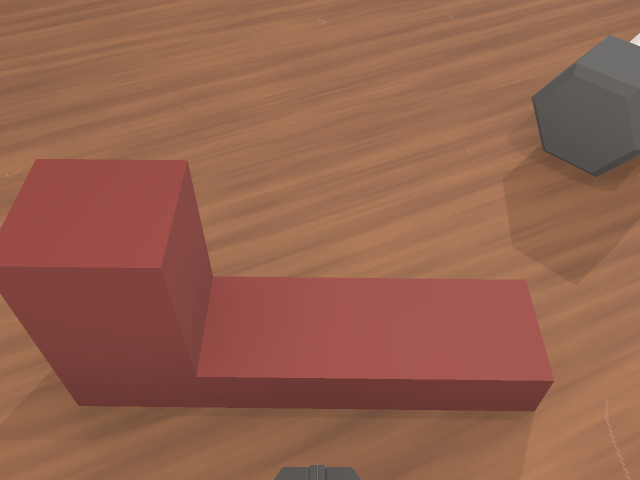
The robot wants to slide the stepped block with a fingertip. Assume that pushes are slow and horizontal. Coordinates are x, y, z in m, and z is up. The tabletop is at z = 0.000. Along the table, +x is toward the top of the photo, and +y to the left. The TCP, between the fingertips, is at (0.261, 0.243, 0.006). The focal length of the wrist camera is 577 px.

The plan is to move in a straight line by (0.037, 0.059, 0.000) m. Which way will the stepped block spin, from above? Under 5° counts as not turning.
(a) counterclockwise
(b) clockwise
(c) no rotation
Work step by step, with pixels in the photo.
The push goes from (317, 479) to (111, 345).
In the photo, it goes mostly left.
The center of mass is at (236, 315). Projected to the push's height, it's at (242, 345).
The push's line passes below the center of mass.
Pushing left, below the center of mass, turns it clockwise.
Answer: b
